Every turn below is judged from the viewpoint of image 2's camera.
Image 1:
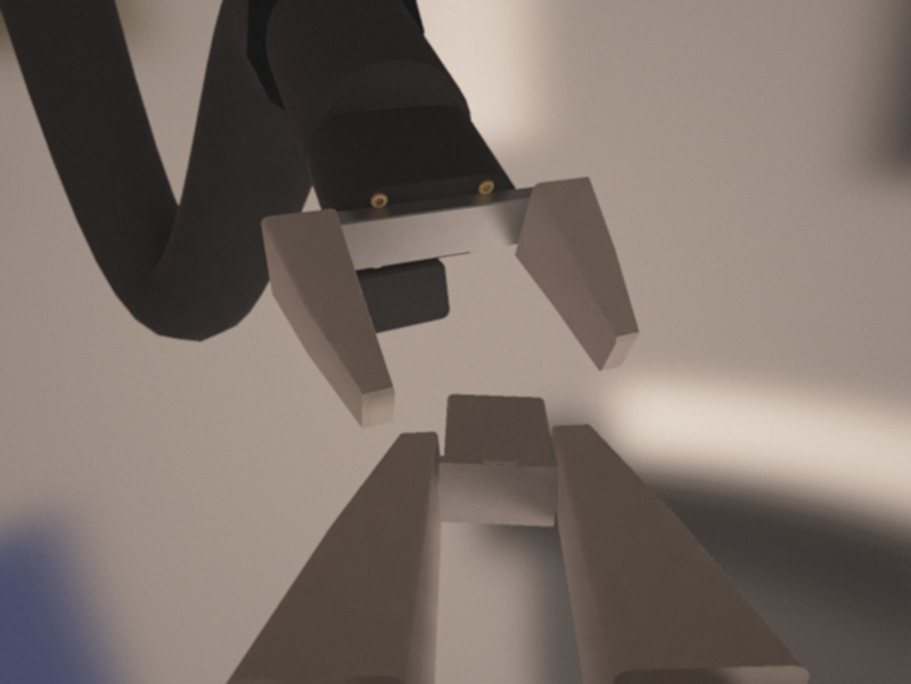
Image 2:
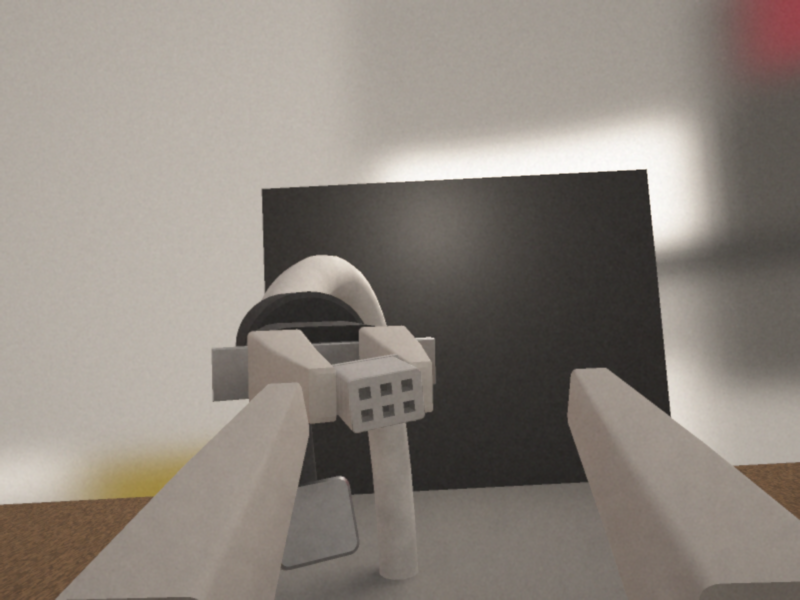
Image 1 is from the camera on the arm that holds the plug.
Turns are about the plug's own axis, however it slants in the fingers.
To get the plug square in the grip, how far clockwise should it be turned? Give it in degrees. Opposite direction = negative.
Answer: 6

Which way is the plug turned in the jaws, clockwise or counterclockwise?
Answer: counterclockwise
